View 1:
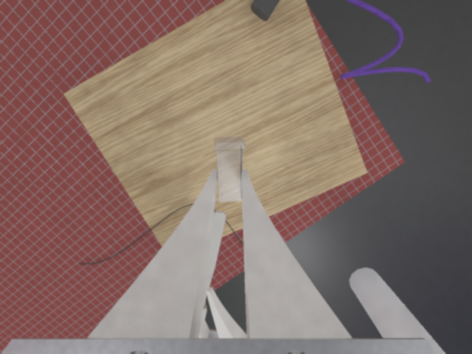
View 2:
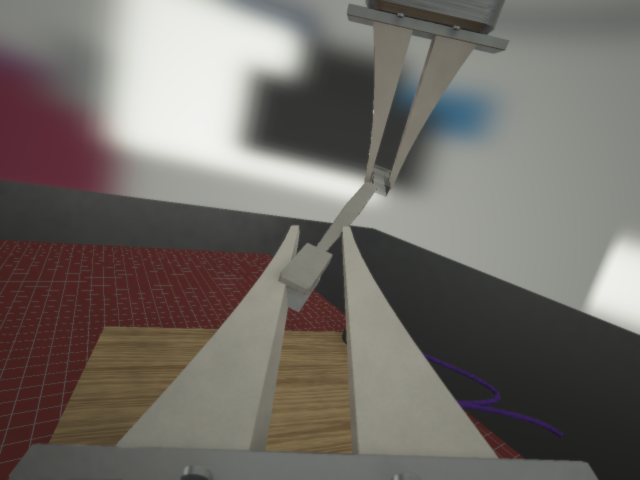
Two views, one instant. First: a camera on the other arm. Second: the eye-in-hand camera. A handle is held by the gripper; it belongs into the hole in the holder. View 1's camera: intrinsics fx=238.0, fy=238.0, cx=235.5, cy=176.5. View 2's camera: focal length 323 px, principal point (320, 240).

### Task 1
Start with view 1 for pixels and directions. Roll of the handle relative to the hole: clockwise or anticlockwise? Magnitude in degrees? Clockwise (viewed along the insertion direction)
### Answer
Anticlockwise, 1°
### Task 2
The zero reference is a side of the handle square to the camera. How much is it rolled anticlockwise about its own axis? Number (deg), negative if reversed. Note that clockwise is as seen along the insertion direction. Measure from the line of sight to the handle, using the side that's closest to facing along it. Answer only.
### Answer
-10
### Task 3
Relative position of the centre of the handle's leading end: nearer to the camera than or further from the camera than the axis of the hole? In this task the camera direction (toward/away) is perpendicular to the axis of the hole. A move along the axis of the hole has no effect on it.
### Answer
Nearer
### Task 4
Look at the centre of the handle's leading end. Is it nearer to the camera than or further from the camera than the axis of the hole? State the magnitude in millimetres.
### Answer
Nearer, 4 mm
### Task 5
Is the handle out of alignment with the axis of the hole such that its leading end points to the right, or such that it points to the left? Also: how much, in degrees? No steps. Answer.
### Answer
Right, 10°
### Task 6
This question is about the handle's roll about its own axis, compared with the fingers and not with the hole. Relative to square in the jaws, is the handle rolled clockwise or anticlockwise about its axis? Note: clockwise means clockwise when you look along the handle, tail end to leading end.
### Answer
Clockwise
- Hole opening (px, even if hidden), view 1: (229, 197)
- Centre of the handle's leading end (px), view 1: (219, 211)
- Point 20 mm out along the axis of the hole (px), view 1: (229, 220)
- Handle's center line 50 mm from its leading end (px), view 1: (209, 261)
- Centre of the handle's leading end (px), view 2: (371, 184)
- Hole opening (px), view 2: (379, 188)
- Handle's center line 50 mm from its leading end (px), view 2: (355, 205)
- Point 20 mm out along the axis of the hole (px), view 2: (379, 198)
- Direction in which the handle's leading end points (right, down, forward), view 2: [0.32, -0.39, 0.86]
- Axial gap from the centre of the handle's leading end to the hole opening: 8 mm
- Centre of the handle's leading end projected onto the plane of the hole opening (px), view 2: (372, 180)
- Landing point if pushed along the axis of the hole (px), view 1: (219, 201)
